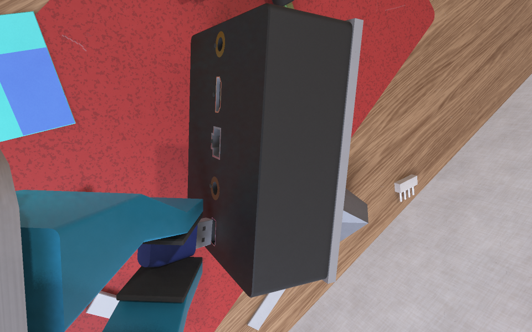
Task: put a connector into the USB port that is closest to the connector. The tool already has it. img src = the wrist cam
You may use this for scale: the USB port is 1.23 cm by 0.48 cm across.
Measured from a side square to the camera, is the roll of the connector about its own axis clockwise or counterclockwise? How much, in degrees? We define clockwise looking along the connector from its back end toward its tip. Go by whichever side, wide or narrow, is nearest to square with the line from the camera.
clockwise, 24 degrees
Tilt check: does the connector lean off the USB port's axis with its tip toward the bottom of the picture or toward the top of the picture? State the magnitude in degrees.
up, 5 degrees
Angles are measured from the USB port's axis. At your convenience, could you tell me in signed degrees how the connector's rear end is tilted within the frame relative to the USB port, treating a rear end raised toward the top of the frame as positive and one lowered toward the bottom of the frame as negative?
-5°
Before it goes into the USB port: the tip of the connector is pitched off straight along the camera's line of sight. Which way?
Away from the lens
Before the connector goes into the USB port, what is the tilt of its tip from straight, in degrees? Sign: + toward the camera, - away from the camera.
-27°
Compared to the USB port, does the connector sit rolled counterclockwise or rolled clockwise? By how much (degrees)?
counterclockwise, 3 degrees
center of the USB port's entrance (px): [213, 231]
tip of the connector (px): [208, 230]
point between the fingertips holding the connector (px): [176, 235]
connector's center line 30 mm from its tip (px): [157, 244]
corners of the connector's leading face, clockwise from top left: [205, 217], [213, 219], [211, 244], [203, 242]
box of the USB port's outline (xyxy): [211, 217, 215, 245]
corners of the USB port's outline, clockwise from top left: [212, 217], [215, 221], [214, 245], [211, 242]
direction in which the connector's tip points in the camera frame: [0.54, -0.02, 0.84]
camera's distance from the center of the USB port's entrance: 16.7 cm
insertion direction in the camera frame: [0.87, -0.04, 0.49]
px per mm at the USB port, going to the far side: 0.7
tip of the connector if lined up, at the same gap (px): [208, 232]
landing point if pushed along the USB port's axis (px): [213, 230]
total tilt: 28 degrees
